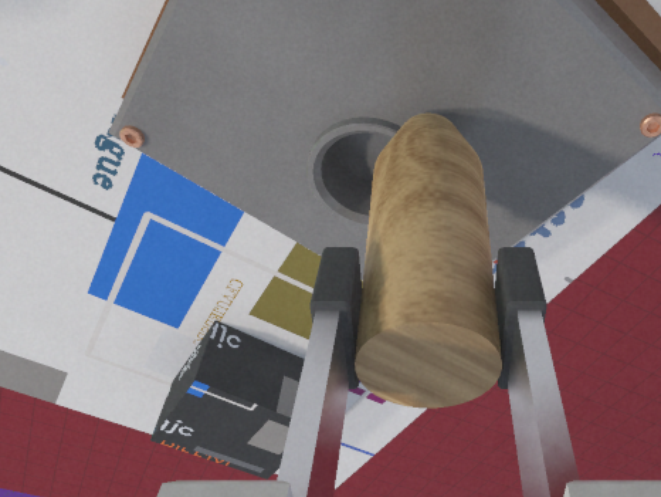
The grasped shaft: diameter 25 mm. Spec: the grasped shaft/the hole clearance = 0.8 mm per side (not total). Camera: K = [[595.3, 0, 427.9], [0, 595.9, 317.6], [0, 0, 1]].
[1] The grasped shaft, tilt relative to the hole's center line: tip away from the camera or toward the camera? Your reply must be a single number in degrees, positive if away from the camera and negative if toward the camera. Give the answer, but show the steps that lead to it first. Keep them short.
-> If it were straight, the grasped shaft would be seen about 33° from end-on
It's seen about 33° from end-on
Its tail end leans 33 - 33 = 0°
Answer: 0
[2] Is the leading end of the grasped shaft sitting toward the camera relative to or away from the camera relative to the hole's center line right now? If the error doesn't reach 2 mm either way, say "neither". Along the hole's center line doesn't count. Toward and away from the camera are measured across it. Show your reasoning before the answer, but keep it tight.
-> Tip at (428, 140), hole at (370, 181)
Gap along the axis ≈ 0.6 mm
Pushed straight in, it lands at (428, 139)
Its miss has a component of 51.8 px toward the camera
Scale that way ≈ 3.31 px/mm
Offset = 51.8 / 3.31 = 15.6 mm
Answer: Toward
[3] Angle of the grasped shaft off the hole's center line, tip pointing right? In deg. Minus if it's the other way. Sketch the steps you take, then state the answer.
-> Tip at (428, 140)
50 mm back along its center line: (428, 290)
If it were straight, that would be at (412, 290)
The difference has a component of 15.8 px right
At about 5.26 px/mm, that's 15.8 / 5.26 = 3.0 mm
Its tail end leans asin(3.0 / 50) = 3° that way, so its tip points left
Answer: -3
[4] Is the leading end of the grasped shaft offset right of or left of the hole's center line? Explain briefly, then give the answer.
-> Tip at (428, 140), hole at (370, 181)
Gap along the axis ≈ 0.6 mm
Pushed straight in, it lands at (428, 139)
Its miss has a component of 51.1 px right
Scale that way ≈ 3.96 px/mm
Offset = 51.1 / 3.96 = 12.9 mm
Answer: Right
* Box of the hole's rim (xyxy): [320, 137, 420, 220]
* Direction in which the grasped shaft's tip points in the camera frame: [0.00, -0.76, 0.65]
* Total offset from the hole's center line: 20.3 mm
